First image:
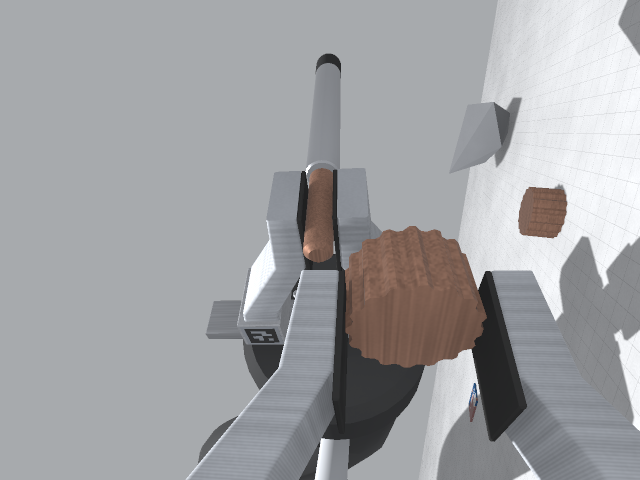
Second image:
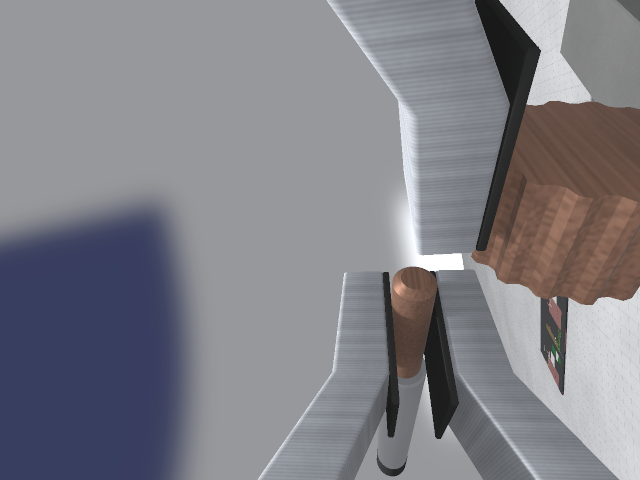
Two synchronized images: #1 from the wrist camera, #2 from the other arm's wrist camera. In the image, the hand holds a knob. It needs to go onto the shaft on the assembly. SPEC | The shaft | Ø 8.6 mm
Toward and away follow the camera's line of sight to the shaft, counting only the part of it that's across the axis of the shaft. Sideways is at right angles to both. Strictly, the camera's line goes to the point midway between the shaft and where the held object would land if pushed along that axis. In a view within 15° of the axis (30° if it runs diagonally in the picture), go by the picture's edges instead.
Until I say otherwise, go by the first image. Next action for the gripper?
Swing the knob's back end 5° farther from the camera, pivoting on its leading end. Move the knob 23 mm left and 2 mm farther from the camera. Then push it straight on.
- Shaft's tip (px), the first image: (318, 256)
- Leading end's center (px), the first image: (405, 272)
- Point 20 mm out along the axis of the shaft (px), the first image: (314, 318)
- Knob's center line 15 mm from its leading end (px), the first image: (412, 320)
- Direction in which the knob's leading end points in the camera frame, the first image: [0.04, -0.68, 0.73]
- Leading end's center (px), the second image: (551, 237)
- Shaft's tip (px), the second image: (415, 278)
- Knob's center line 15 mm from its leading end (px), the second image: (582, 159)
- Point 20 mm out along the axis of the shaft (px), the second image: (426, 196)
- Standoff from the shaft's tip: 8 mm
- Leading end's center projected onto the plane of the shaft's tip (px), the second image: (536, 267)
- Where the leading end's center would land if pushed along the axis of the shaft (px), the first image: (401, 248)
